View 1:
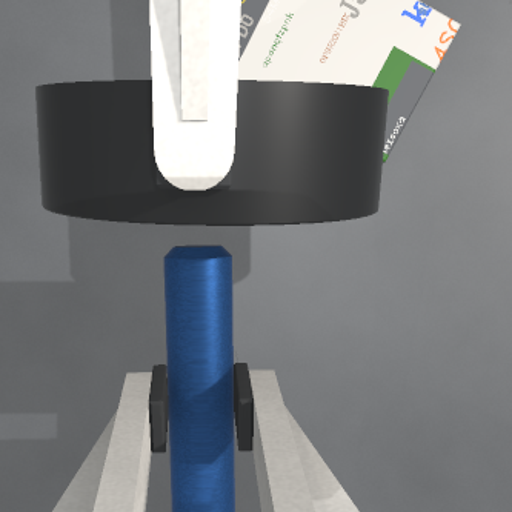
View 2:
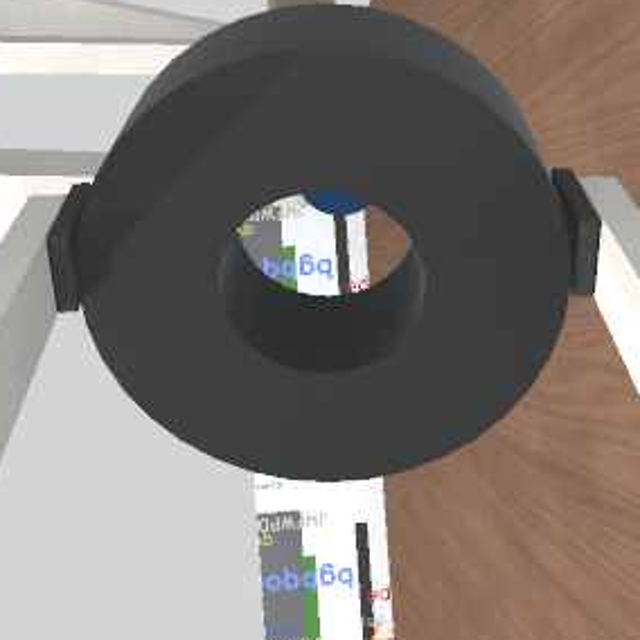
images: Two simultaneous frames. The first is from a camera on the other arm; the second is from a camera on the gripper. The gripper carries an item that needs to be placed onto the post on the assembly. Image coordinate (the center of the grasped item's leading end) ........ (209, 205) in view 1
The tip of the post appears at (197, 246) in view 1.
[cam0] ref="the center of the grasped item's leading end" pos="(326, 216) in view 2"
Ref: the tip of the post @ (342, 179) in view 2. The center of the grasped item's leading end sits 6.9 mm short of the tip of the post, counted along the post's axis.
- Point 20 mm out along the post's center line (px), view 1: (195, 127)
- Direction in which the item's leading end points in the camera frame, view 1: [-0.01, 0.95, 0.32]
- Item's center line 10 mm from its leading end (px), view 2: (323, 253)
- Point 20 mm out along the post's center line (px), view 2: (358, 243)
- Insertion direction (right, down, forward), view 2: [-0.07, -0.40, 0.91]
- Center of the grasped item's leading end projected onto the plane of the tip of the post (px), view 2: (322, 196)
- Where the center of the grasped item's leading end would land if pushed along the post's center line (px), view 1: (210, 246)

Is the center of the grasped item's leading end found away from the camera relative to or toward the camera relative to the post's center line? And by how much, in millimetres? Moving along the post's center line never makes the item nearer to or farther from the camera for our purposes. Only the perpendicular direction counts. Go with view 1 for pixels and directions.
2.8 mm toward

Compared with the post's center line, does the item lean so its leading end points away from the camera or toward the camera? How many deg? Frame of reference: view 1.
6 deg away

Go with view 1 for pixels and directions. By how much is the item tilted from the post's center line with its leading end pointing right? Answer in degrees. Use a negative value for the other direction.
-2

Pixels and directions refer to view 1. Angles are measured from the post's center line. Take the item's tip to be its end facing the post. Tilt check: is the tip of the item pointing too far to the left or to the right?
left
